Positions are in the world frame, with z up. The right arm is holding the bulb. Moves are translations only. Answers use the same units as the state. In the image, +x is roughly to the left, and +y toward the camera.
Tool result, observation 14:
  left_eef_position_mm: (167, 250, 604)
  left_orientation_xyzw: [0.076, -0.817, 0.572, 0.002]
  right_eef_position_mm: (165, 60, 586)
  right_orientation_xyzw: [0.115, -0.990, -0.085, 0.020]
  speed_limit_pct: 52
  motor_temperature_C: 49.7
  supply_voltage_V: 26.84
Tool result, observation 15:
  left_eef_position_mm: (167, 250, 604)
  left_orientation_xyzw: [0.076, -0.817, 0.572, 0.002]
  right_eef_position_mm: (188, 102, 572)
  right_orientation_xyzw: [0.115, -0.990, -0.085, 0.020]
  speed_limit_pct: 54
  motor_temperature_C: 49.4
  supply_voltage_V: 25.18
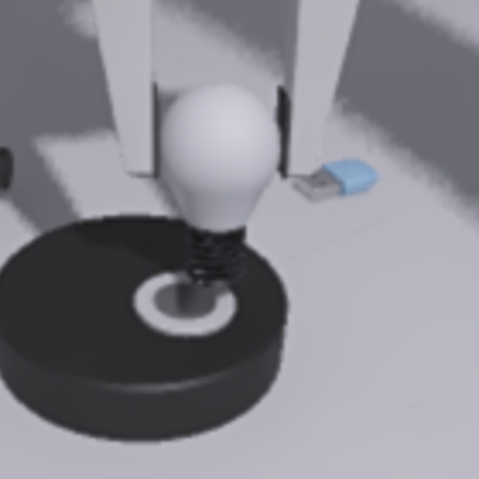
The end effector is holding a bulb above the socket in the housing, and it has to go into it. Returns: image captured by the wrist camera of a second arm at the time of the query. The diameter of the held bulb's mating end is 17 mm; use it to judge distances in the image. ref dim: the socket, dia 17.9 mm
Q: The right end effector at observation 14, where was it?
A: (165, 60, 586)
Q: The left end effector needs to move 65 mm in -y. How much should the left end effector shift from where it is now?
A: (0, -65, 0)
